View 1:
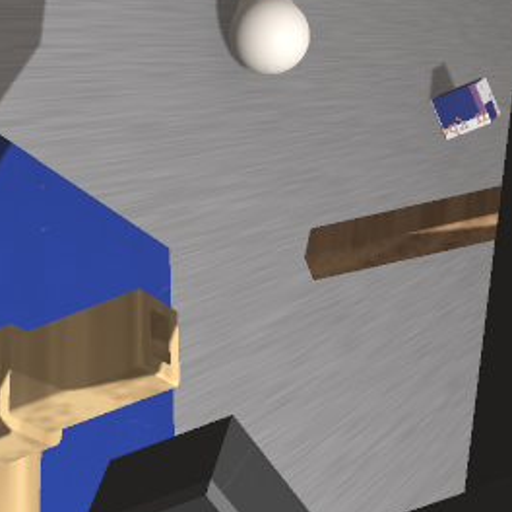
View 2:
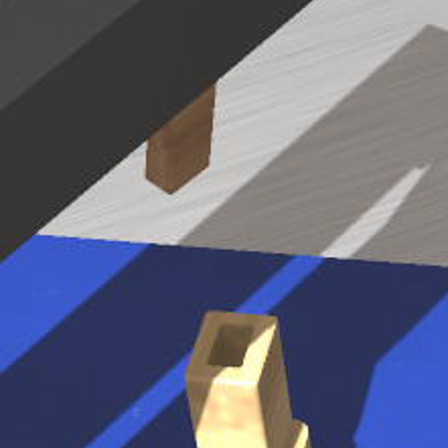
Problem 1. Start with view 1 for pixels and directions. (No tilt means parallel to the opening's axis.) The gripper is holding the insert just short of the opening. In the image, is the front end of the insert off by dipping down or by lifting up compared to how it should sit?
up

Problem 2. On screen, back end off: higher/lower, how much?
Lower, 8°

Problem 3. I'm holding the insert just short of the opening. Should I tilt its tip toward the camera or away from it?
Away from the camera.

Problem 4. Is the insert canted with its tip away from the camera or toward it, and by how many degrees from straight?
Tip toward the camera, 9°

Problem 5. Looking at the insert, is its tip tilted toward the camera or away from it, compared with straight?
toward

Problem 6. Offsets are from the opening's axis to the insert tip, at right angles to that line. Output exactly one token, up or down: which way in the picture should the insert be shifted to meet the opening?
down

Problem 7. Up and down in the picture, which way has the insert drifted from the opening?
Up

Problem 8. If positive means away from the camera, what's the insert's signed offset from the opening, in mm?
-2 mm
